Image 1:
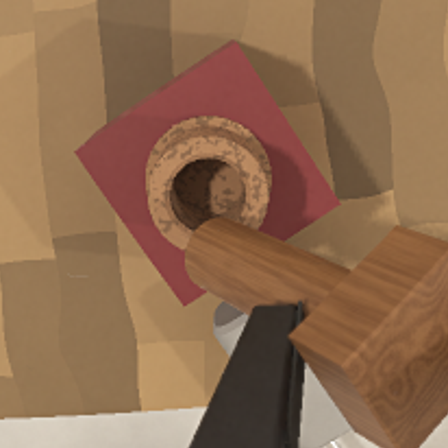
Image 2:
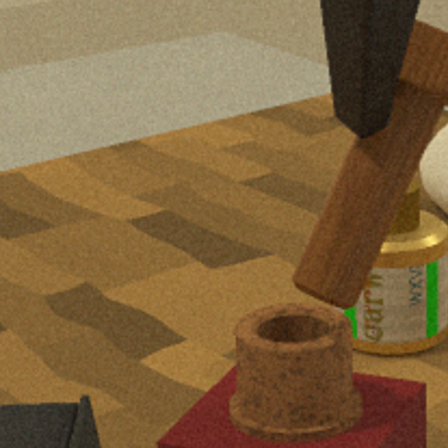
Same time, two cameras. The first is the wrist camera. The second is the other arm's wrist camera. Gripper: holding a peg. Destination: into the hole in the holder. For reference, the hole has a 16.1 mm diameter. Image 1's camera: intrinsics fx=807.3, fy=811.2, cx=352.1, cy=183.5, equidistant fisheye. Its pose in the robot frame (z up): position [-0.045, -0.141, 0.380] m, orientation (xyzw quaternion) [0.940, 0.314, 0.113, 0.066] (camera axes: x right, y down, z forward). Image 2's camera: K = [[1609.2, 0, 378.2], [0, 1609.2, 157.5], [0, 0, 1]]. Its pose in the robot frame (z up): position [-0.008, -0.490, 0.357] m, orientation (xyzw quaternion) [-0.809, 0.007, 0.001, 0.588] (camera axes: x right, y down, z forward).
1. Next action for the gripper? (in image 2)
Swing the peg's rear end 26 degrees left and 17 degrees towards the camera, pivoting on its leading end. Shift the peg 5.9 mm left and 7.0 mm away from the camera. Then push it straight in.
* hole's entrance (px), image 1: [208, 197]
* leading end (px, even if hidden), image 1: [213, 252]
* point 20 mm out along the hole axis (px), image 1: [207, 220]
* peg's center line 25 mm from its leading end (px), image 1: [286, 288]
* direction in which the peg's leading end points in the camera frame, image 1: [-0.64, -0.19, 0.74]
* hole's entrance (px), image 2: [293, 325]
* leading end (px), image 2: [320, 297]
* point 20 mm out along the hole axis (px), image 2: [291, 238]
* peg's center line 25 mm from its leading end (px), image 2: [369, 189]
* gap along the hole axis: 9.1 mm
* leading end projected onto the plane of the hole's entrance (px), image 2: [321, 337]
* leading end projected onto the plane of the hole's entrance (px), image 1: [213, 239]
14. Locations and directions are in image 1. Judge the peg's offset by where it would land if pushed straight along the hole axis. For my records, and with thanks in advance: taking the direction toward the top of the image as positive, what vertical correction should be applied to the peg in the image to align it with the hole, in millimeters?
+9.2 mm
